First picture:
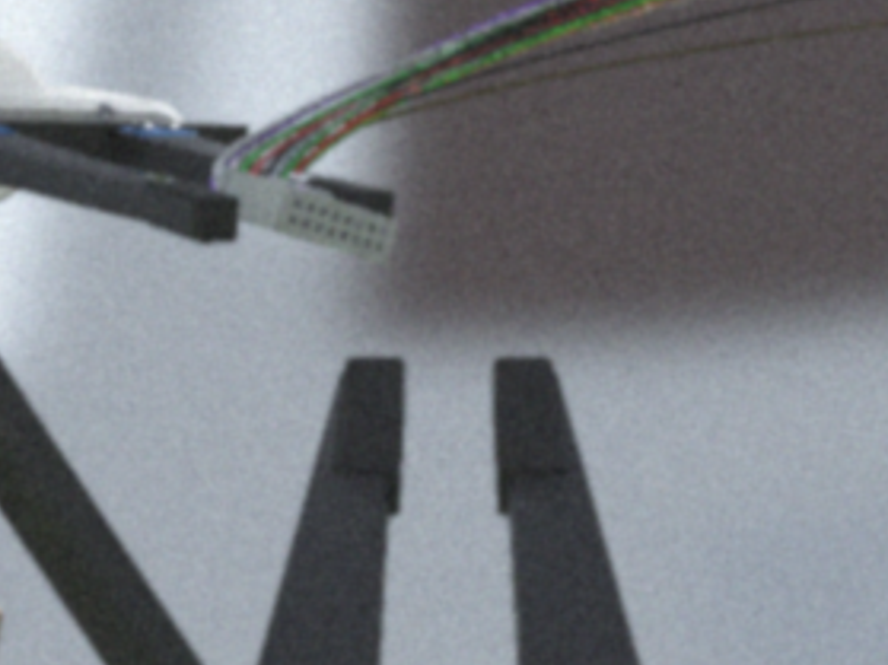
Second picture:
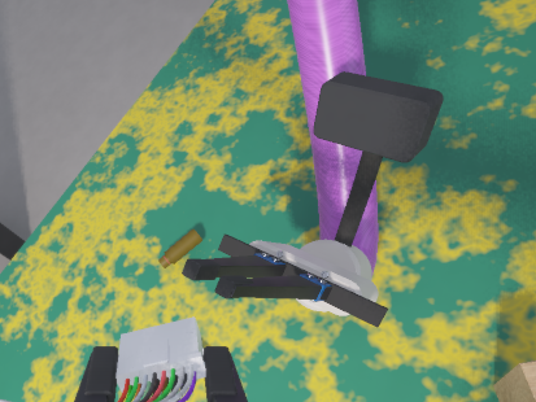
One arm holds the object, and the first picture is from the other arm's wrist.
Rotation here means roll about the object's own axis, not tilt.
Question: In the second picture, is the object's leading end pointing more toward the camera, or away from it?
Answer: away
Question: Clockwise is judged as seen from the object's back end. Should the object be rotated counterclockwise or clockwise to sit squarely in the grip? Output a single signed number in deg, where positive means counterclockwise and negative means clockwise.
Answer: -17
